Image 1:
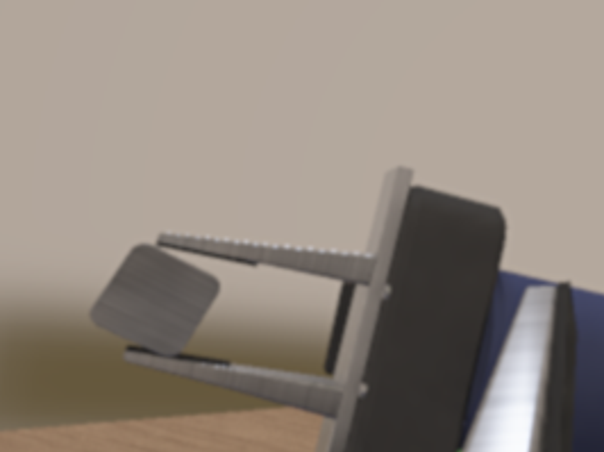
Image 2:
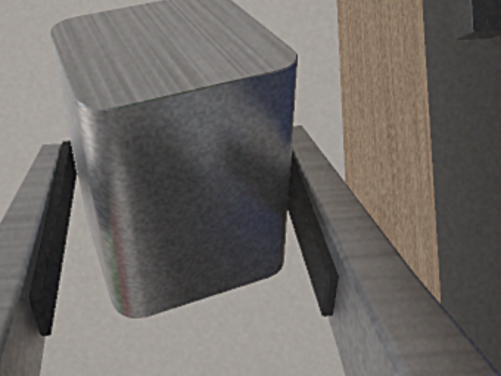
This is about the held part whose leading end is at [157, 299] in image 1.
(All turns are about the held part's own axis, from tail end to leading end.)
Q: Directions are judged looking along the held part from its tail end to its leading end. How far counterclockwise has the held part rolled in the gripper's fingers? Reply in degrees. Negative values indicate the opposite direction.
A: 16
